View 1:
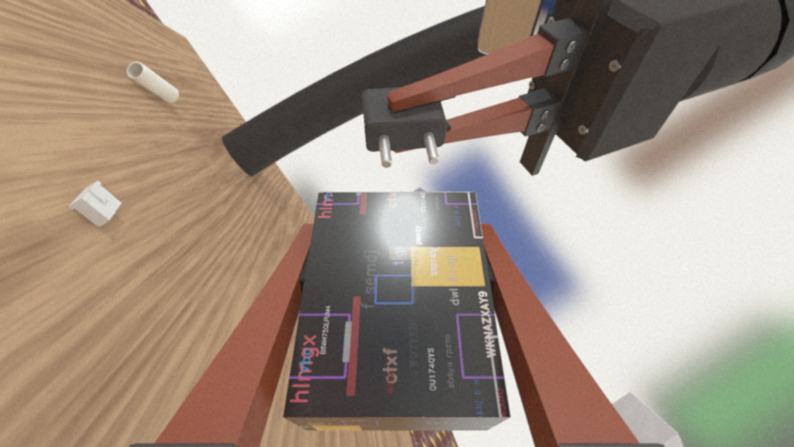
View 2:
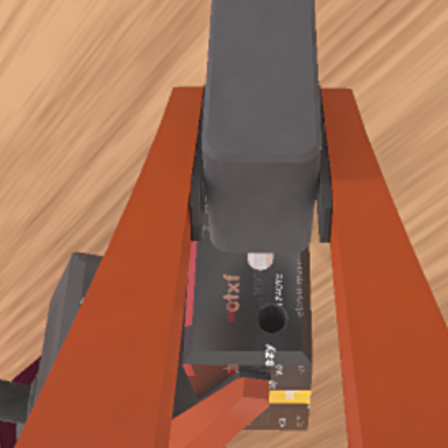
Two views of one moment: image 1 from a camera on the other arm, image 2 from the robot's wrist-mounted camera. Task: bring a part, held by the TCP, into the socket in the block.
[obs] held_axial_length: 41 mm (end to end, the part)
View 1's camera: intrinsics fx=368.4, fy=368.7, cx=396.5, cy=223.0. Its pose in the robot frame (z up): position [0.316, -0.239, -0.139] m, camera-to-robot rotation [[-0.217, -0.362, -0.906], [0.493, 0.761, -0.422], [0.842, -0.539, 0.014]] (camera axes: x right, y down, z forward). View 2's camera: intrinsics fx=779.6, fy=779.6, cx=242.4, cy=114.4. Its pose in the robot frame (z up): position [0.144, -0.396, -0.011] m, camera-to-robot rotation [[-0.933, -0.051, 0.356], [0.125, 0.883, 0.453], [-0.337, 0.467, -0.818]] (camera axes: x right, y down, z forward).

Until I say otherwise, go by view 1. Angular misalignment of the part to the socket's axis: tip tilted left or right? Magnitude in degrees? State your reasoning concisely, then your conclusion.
Tip at [410, 163]
30 mm back along its center line: [402, 116]
If it were straight, that would be at [409, 114]
The difference has a component of 6.9 px left
At about 2.24 px/mm, that's 6.9 / 2.24 = 3.1 mm
Its back end leans asin(3.1 / 30) = 6° that way, so its tip points right
Final answer: Right, 6°
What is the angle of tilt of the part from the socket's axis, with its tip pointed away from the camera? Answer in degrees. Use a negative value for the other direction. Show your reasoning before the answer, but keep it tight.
Tip at [410, 163]
30 mm back along its center line: [402, 116]
If it were straight, that would be at [409, 114]
The difference has a component of 1.8 px farther from the camera
At about 1.82 px/mm, that's 1.8 / 1.82 = 1.0 mm
Its back end leans asin(1.0 / 30) = 2° that way, so its tip points closer to the camera
Final answer: -2
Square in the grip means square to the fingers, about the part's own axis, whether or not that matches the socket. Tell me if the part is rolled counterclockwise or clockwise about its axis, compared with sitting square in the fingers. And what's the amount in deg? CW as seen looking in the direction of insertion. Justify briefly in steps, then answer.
Across its tip, its midline runs from [381, 165] to [439, 161]
Square in the fingers, that would run from [381, 165] to [439, 161]
So it's rolled about 0°
Final answer: 0°
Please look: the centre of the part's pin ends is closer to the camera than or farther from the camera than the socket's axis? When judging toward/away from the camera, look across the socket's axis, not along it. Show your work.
View 1: tip at [410, 163], socket at [415, 219]
View 2: tip at [260, 212], socket at [271, 273]
Let g be the gap along the axis, d the offset away from view 1's camera, and s the offset to the right in view 1
s ≈ -1.2 mm
In view 1 it looks 22.5 mm out along the axis: 0.82 g - 0.58 d = 22.5
In view 2 it looks -1.3 mm across the axis (right is positive): 0.99 d - 0.11 s = -1.3
Solving: g = 26.4 mm, d = -1.4 mm
Final answer: Closer
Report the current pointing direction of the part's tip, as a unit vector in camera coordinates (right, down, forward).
[0.10, 0.79, -0.60]
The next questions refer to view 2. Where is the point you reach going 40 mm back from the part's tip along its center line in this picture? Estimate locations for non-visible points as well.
[262, 63]
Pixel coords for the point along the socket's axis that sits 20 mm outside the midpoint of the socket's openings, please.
[269, 234]
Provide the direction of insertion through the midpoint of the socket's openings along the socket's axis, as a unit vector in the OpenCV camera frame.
[0.05, 0.54, 0.84]
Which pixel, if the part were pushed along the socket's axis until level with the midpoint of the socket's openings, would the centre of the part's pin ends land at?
[265, 268]
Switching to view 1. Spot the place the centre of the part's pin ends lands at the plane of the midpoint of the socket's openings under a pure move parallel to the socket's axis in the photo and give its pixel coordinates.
[412, 217]
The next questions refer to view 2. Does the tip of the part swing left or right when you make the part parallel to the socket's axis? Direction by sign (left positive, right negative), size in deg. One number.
-3
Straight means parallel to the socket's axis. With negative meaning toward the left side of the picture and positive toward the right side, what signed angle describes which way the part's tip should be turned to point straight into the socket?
+3°
